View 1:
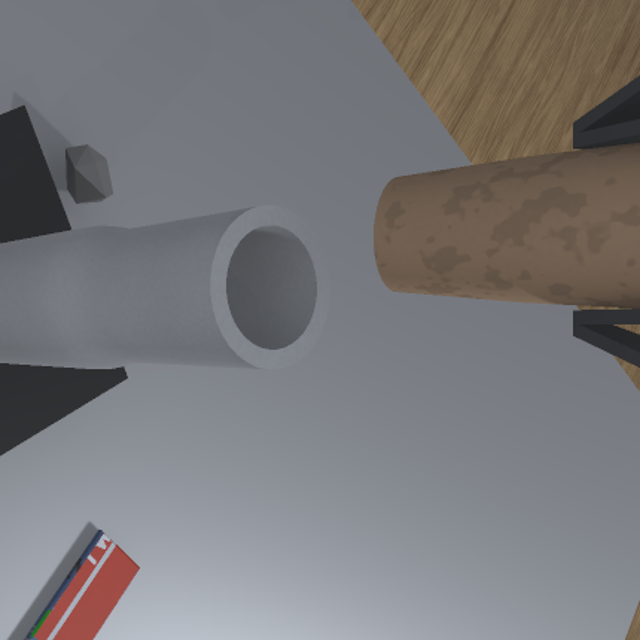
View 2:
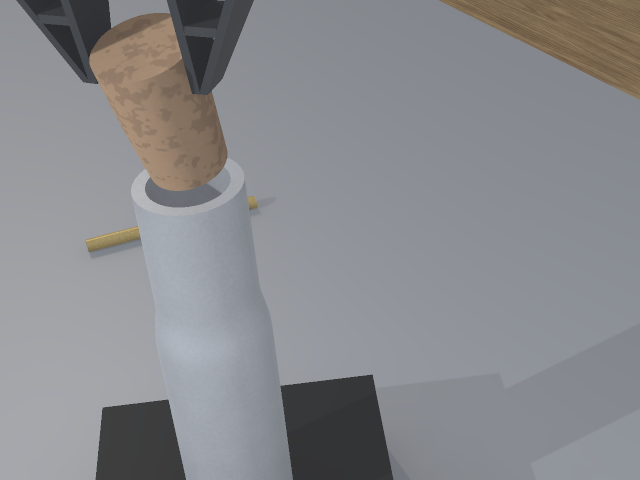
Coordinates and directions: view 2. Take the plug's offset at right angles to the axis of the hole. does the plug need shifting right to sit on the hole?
no
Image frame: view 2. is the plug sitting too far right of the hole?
yes
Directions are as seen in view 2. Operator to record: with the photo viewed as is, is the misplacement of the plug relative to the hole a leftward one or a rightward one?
Rightward
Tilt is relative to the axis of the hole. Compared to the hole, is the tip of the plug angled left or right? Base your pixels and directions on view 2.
Right.
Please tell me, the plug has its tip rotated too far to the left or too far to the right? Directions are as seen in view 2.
Too far to the right.
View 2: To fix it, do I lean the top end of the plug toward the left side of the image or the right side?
Right side
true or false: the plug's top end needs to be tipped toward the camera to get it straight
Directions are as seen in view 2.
false
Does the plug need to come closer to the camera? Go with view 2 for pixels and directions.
No.
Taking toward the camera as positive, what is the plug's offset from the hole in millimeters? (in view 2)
12.0 mm
